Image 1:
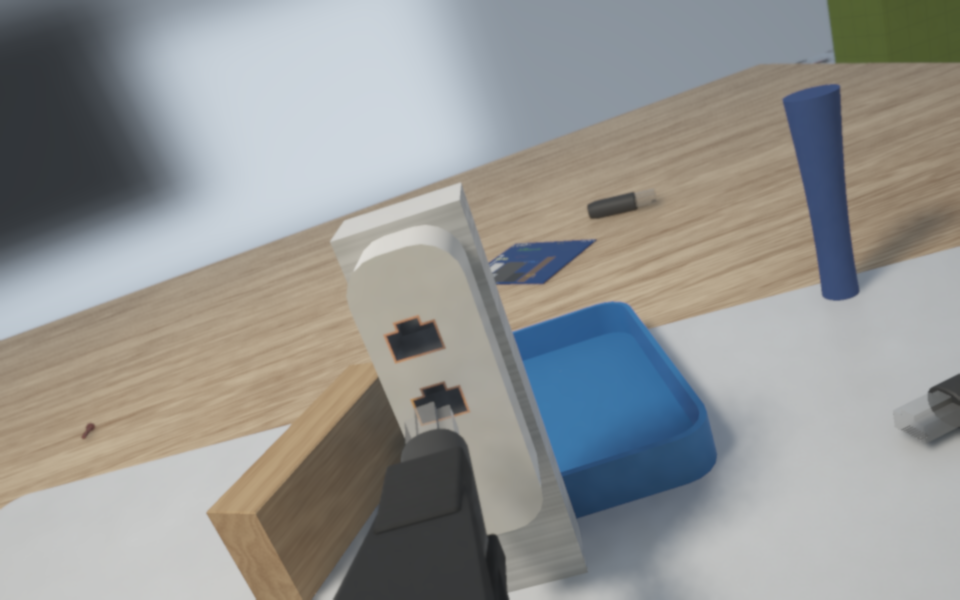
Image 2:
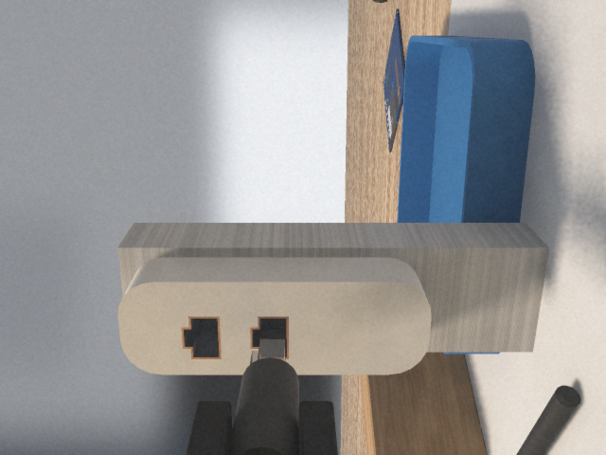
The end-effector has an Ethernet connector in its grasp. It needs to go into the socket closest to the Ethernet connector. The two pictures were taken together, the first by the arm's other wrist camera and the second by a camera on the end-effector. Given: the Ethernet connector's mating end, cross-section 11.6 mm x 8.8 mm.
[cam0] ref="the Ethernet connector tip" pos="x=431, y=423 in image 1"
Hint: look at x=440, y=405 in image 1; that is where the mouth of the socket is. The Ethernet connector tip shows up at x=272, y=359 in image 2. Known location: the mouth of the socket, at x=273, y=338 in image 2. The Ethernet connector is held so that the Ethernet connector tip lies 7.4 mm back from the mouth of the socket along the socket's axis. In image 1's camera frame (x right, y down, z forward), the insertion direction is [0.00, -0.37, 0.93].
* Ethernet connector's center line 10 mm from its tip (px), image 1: x=434, y=444
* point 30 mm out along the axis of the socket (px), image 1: x=433, y=477
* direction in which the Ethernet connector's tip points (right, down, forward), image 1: [-0.12, -0.32, 0.94]
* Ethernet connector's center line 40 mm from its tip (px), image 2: x=265, y=442
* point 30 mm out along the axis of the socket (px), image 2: x=269, y=405
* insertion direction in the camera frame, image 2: [0.00, -0.37, 0.93]
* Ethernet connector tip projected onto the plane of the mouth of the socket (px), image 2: x=273, y=344
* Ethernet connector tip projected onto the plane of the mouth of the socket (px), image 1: x=433, y=407
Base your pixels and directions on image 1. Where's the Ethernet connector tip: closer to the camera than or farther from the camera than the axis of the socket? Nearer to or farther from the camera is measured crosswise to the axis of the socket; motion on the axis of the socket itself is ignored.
farther
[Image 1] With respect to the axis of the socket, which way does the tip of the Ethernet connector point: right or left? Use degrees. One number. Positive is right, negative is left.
-7
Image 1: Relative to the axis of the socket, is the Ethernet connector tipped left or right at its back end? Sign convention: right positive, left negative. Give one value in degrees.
7
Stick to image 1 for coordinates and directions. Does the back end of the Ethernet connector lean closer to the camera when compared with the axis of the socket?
yes
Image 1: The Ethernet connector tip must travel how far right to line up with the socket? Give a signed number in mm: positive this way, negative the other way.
1.7
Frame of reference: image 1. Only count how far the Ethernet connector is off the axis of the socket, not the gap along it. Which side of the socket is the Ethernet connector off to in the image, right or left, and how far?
Left, 1.7 mm
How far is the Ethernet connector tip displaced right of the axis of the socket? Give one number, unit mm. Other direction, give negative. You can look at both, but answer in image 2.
0.2
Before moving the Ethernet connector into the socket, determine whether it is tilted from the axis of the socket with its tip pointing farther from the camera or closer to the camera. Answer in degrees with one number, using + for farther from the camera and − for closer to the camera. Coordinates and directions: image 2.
8
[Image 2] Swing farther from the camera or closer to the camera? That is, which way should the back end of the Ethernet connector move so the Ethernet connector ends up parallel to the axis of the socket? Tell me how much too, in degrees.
farther, 8 degrees
